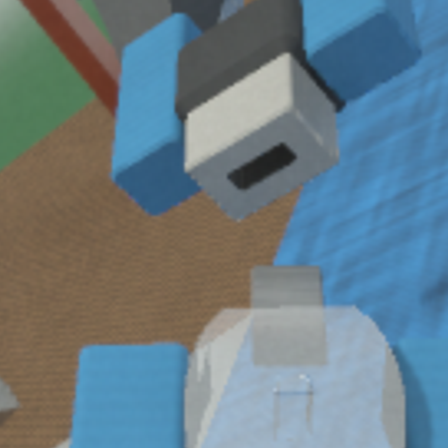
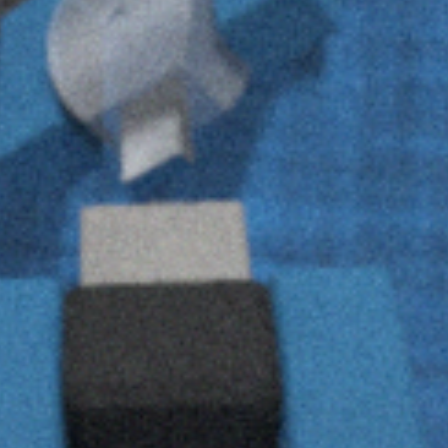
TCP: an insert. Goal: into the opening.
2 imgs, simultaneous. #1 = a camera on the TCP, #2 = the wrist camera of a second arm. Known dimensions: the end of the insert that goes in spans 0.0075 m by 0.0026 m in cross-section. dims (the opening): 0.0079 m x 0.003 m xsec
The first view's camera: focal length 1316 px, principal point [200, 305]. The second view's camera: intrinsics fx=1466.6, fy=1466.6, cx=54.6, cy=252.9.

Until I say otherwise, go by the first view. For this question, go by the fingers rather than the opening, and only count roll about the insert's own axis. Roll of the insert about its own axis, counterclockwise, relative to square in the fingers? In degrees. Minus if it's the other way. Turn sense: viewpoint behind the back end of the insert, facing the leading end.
0
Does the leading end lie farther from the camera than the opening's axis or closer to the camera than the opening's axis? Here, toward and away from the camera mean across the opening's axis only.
farther
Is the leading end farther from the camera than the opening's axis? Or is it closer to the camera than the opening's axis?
farther
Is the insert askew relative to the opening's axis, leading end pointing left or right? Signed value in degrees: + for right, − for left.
0
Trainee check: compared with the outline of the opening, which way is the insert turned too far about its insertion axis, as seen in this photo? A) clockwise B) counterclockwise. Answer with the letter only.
A
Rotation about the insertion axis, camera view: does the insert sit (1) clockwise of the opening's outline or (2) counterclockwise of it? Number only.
1
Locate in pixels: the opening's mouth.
[262, 167]
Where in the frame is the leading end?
[286, 274]
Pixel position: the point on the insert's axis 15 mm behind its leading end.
[290, 378]
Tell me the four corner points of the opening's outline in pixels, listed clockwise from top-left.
[226, 175], [283, 142], [298, 159], [241, 191]
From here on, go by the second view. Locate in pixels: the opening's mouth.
[161, 240]
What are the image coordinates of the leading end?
[158, 174]
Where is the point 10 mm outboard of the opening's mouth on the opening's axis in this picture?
[157, 169]
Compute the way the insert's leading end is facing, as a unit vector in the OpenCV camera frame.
[-0.01, 0.71, -0.70]
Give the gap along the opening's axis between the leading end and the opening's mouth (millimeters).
13.8
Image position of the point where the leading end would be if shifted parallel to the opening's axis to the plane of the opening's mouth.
[163, 270]
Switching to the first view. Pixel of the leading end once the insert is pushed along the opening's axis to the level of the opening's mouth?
[282, 190]
